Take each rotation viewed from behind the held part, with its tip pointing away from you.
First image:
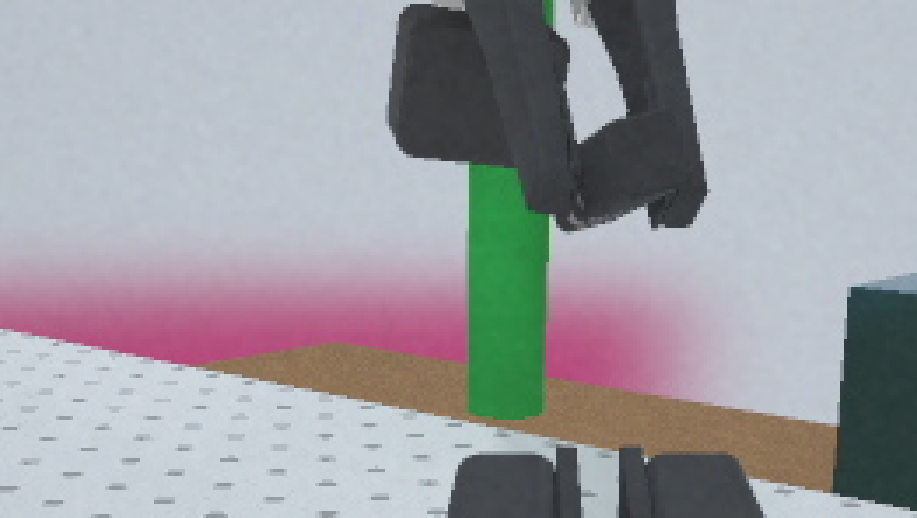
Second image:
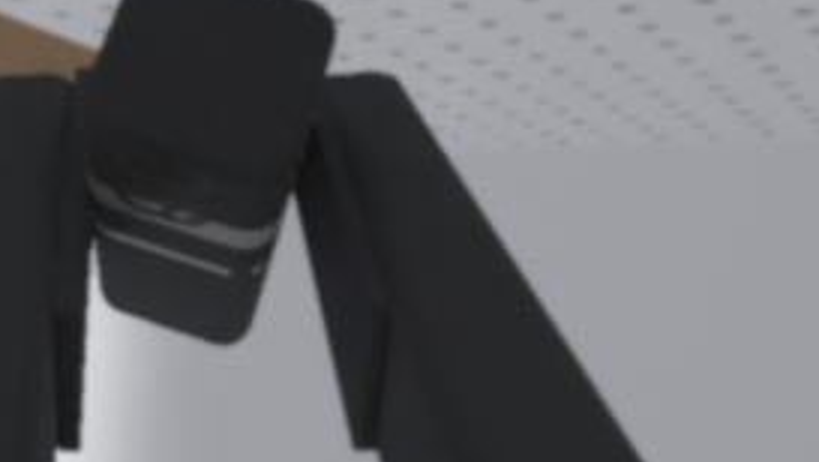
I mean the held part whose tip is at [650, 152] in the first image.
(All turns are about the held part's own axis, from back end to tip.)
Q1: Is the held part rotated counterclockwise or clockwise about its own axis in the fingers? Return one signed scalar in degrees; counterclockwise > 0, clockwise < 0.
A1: -20

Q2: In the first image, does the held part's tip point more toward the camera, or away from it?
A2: toward
